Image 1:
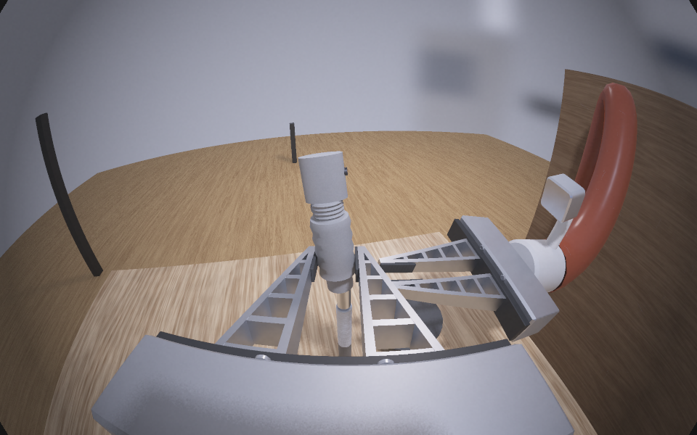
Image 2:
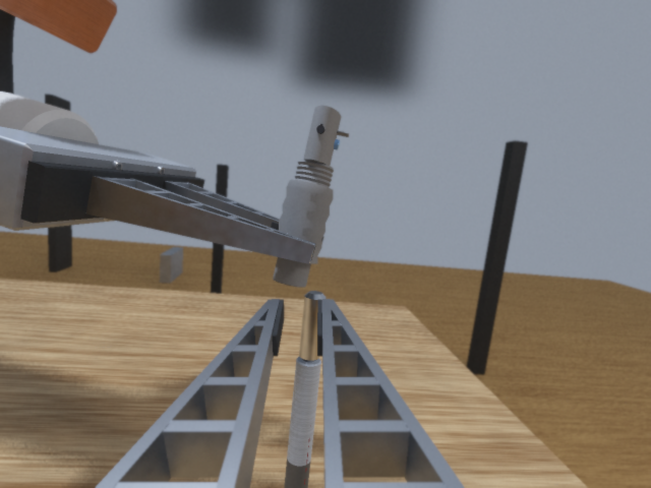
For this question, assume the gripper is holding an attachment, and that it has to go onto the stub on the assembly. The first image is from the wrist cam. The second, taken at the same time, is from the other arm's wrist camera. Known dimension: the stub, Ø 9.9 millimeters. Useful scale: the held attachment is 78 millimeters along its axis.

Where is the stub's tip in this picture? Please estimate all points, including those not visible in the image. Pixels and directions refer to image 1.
[343, 274]
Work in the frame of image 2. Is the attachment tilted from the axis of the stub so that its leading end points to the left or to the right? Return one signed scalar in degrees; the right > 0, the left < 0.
-8
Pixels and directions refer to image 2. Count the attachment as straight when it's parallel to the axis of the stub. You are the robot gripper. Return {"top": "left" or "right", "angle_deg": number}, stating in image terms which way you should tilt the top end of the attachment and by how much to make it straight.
{"top": "left", "angle_deg": 8}
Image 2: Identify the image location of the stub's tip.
[315, 292]
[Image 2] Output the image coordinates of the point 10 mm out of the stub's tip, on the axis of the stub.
[317, 271]
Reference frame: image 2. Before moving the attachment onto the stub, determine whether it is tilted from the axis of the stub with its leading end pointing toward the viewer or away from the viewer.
toward
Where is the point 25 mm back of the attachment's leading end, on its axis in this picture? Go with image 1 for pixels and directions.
[334, 250]
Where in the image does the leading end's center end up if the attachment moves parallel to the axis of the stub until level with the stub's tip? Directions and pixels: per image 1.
[340, 288]
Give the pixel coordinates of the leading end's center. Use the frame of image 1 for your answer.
[340, 285]
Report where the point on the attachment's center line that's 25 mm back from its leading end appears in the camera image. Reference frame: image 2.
[301, 229]
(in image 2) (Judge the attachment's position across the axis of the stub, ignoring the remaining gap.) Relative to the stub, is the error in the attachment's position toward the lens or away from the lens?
Away from the lens
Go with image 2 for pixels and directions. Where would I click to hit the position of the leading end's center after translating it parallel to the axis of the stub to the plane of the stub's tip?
[288, 288]
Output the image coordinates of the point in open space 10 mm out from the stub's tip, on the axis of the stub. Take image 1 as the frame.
[343, 262]
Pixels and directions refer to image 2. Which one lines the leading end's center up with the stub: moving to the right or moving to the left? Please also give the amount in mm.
right, 12 mm
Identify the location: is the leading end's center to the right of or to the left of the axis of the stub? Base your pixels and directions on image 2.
left
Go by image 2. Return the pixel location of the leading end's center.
[289, 282]
